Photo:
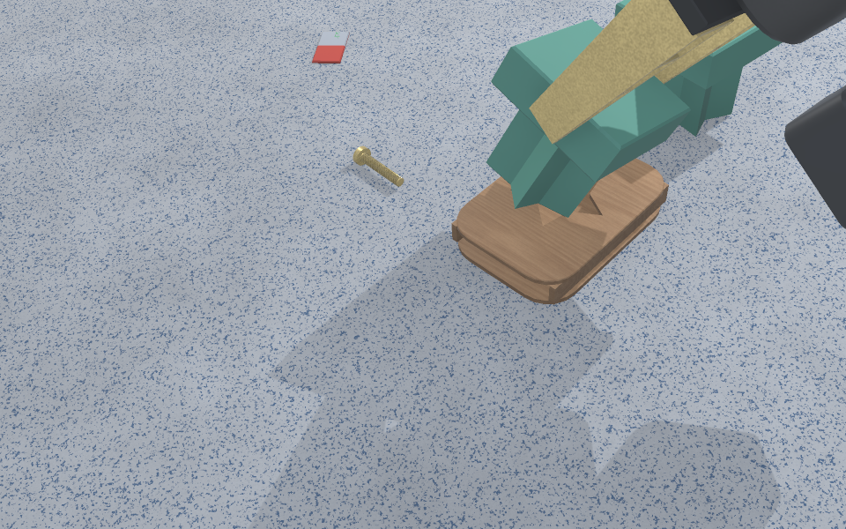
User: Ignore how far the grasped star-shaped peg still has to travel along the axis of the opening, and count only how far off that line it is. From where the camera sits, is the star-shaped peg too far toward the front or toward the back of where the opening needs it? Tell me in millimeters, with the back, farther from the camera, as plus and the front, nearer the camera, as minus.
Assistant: -6.6 mm
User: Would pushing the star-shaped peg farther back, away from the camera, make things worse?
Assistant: No
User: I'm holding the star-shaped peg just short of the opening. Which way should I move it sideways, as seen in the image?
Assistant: Right.
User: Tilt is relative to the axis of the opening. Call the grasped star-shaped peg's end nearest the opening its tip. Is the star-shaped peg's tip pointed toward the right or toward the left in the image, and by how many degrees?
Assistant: Toward the left, 26°
